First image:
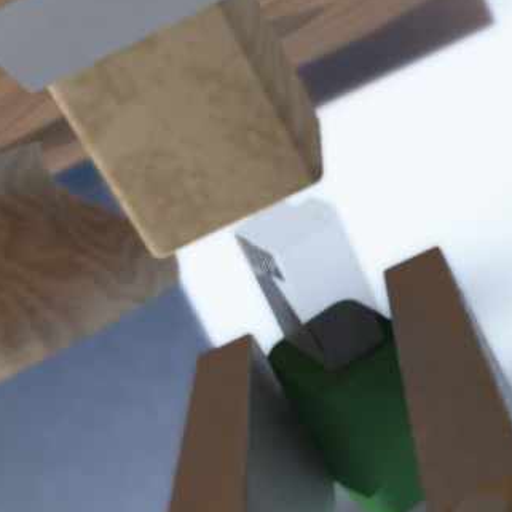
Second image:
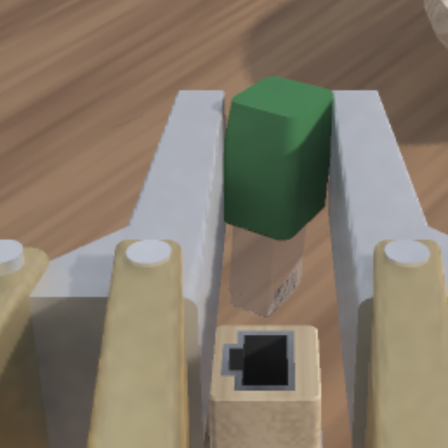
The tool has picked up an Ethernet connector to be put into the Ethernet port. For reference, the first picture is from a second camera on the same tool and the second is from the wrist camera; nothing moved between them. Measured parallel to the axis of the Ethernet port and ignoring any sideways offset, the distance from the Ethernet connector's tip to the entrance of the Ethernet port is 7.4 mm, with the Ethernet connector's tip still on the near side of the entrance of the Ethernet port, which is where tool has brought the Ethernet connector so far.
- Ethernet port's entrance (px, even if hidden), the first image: (243, 187)
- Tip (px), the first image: (279, 224)
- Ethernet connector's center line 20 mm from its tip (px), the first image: (351, 376)
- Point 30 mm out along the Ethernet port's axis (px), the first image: (380, 426)
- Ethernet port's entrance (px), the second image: (265, 359)
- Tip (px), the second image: (265, 295)
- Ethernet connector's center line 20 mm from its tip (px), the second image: (275, 184)
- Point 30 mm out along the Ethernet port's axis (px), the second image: (264, 195)
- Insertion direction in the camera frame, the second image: [0.00, 0.89, 0.45]
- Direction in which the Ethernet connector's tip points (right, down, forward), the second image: [-0.08, 0.91, 0.41]
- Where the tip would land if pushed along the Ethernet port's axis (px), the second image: (266, 332)
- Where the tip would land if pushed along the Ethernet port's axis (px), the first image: (245, 163)
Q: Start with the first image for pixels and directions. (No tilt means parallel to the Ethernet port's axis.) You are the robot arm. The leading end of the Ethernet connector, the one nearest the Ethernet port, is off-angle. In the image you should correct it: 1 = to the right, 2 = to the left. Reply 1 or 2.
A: 2
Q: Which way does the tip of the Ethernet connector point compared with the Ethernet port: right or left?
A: Right
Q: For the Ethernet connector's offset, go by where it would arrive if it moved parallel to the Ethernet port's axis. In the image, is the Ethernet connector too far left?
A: No
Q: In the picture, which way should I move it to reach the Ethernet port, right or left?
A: left
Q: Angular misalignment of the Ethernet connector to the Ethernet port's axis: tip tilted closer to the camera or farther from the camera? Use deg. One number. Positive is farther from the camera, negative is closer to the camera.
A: -3.7
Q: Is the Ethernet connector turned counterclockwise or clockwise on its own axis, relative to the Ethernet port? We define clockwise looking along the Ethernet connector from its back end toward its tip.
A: Clockwise
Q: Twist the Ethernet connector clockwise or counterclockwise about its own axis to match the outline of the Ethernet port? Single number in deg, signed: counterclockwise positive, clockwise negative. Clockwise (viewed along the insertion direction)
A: 27.3
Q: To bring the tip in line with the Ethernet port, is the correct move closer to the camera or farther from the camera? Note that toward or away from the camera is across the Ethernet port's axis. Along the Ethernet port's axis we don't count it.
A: Closer
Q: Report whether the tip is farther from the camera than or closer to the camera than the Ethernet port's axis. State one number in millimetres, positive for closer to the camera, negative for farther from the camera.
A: -7
